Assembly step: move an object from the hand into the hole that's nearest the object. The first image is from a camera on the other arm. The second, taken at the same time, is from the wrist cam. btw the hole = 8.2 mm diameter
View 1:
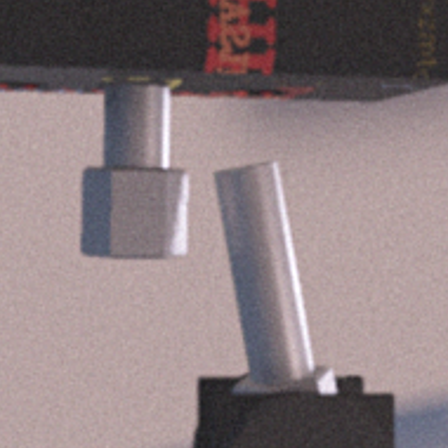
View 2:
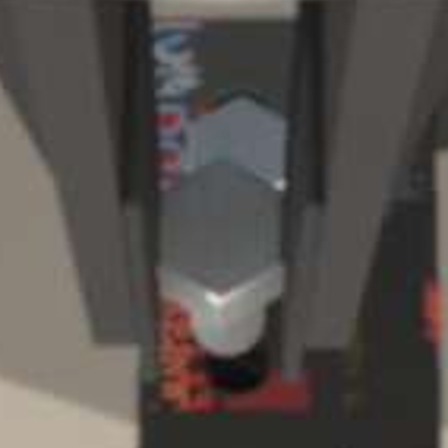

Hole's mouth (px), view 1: (256, 92)
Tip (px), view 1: (244, 166)
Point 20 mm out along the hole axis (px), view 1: (254, 254)
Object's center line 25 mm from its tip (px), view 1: (279, 364)
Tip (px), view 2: (227, 318)
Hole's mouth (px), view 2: (237, 359)
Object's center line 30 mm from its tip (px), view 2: (222, 250)
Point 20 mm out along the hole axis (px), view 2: (239, 286)
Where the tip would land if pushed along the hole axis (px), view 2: (226, 350)
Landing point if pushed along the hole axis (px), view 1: (245, 92)
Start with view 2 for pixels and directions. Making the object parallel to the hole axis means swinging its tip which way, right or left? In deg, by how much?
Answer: Left, 1 degree
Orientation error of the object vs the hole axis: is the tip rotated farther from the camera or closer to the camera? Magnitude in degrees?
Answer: Farther, 11 degrees
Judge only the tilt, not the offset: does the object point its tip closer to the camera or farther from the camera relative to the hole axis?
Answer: Farther
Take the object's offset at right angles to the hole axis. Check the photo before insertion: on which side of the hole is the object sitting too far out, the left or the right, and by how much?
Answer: The left, 1 mm
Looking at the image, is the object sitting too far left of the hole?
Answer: Yes
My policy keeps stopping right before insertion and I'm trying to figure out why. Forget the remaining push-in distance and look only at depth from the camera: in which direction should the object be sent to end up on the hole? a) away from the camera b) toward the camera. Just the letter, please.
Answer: b
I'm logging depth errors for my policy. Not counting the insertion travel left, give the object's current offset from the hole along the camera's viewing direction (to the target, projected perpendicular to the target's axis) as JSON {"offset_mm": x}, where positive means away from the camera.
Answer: {"offset_mm": 1}
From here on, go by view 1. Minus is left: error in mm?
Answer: -1 mm
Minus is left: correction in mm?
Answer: 1 mm
